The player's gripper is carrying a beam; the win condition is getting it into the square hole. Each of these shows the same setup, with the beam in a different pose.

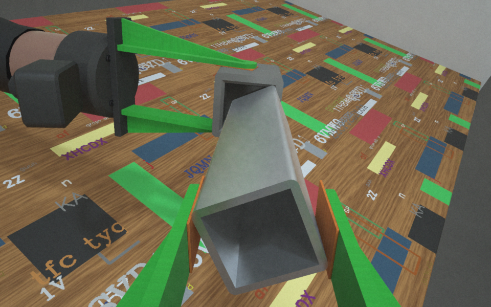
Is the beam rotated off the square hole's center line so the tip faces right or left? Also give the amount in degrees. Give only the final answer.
0°

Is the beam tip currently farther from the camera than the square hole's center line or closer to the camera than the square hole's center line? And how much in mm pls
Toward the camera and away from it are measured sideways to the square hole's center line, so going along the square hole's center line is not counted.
Farther, 2.1 mm
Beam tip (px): [260, 114]
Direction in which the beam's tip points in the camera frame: [0.04, -0.36, 0.93]

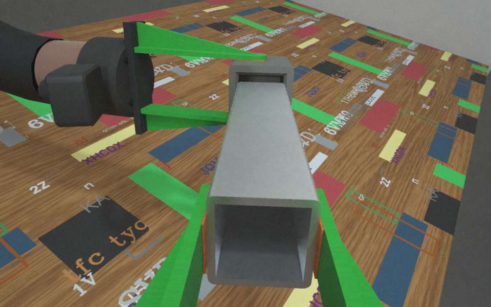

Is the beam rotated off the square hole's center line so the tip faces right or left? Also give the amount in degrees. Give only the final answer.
0°

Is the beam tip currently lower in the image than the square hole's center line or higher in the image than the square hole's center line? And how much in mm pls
0.0 mm
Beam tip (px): [260, 105]
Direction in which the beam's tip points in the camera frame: [0.04, -0.41, 0.91]

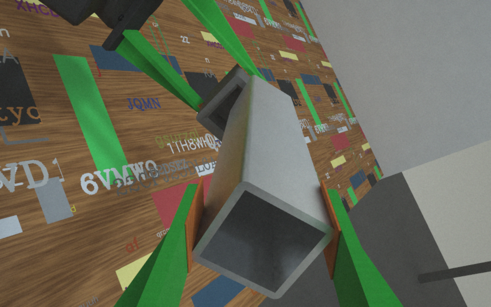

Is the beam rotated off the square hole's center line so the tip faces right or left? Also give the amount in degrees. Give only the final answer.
Left, 1°

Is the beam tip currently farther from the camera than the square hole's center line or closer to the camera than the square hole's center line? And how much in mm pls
Closer, 16.1 mm
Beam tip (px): [260, 105]
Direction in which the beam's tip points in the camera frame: [0.04, -0.41, 0.91]

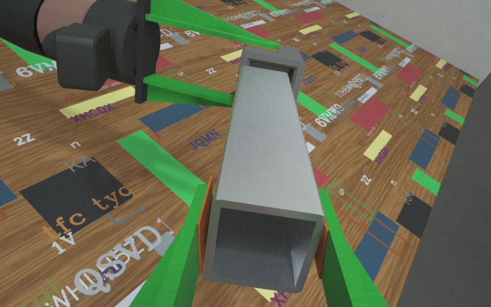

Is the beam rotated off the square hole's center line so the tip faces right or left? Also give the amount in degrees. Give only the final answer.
Left, 1°

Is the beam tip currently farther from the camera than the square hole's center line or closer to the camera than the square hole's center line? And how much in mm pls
Closer, 3.8 mm
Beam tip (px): [260, 92]
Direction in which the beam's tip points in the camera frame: [0.04, -0.47, 0.88]

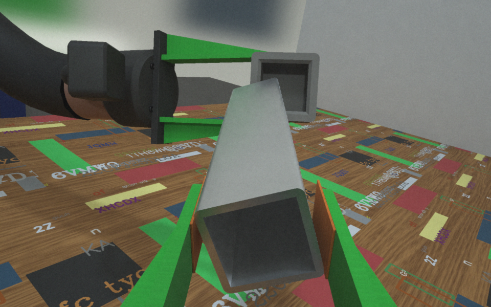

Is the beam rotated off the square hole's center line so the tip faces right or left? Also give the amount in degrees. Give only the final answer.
Left, 5°

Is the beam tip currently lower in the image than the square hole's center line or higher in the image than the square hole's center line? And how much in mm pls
Lower, 12.4 mm
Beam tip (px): [260, 105]
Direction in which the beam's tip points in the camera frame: [0.04, -0.41, 0.91]
